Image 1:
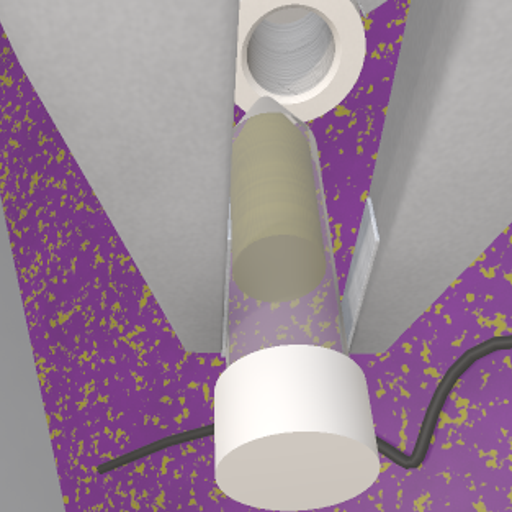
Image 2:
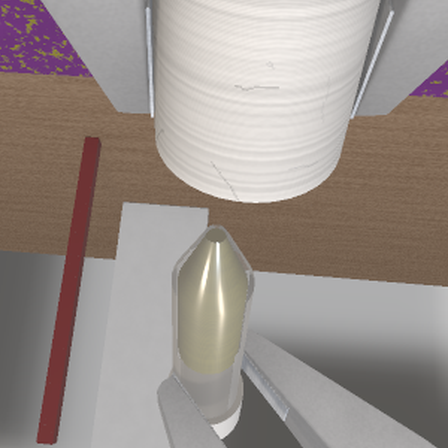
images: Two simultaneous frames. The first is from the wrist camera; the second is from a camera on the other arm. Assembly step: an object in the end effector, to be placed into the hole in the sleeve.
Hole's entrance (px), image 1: x=290, y=57
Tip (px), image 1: x=265, y=106
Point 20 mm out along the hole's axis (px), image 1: x=294, y=102
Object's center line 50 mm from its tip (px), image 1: x=279, y=272
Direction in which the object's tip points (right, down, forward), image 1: [0.00, -0.82, 0.58]
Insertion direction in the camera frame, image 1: [0.04, -0.79, 0.61]
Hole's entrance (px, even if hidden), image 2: x=247, y=134
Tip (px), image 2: x=216, y=233
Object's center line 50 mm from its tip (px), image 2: x=208, y=345
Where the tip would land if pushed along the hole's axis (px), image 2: x=222, y=150
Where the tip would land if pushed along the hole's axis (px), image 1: x=263, y=52
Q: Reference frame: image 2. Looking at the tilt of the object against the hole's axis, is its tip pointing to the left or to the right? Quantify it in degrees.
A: 0°
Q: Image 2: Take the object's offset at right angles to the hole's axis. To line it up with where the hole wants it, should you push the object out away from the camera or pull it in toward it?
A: Push out
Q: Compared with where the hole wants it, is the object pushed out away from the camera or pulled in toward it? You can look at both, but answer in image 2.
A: Pulled in
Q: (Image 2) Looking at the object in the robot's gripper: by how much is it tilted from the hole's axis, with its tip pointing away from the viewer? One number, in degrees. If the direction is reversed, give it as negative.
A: -3
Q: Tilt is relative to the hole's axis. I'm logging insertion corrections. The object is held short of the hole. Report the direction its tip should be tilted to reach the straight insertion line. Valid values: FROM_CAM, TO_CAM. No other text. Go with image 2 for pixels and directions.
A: FROM_CAM
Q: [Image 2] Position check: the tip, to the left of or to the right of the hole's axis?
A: Left
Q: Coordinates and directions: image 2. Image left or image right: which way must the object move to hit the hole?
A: Image right
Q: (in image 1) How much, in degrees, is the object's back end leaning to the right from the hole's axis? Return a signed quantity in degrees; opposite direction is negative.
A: 2
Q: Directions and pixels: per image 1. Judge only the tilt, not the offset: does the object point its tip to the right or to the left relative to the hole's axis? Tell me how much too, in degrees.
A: Left, 2°
